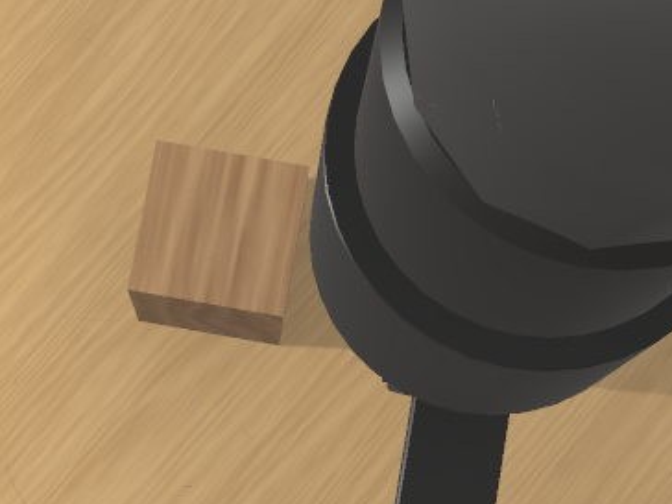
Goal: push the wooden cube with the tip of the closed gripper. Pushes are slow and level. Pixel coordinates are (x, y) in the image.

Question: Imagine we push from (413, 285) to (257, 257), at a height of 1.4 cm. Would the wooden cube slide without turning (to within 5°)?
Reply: Yes.

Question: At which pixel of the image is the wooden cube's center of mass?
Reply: (220, 247)

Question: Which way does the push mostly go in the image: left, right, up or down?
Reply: left
